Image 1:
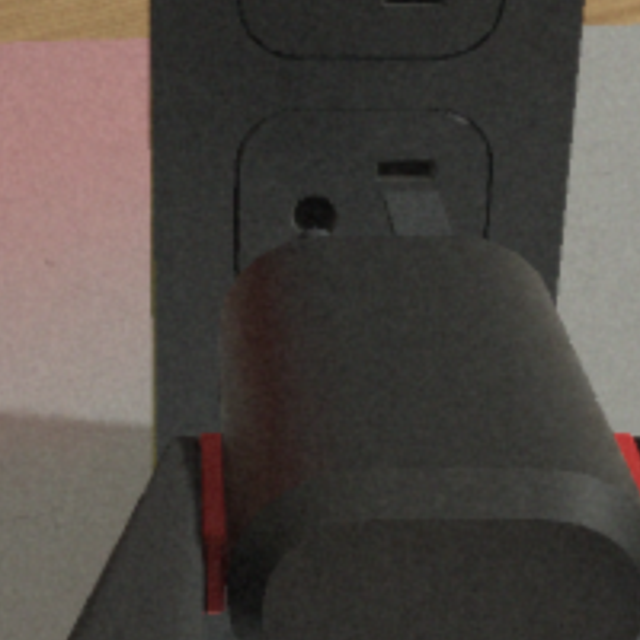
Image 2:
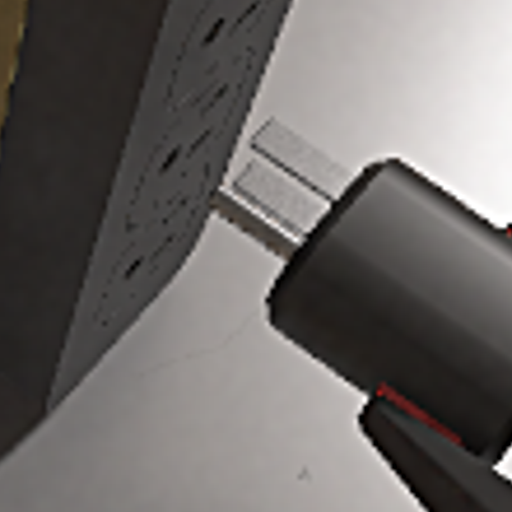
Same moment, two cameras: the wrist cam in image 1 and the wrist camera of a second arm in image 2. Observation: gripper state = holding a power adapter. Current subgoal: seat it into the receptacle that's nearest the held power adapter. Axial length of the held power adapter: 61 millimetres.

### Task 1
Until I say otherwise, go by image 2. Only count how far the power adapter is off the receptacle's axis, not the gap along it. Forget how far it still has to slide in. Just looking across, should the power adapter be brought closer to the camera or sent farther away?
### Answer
farther away

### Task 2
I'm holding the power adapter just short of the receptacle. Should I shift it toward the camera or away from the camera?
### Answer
I should shift it away from the camera.

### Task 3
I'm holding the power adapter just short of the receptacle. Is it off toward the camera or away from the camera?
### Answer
It's off toward the camera.
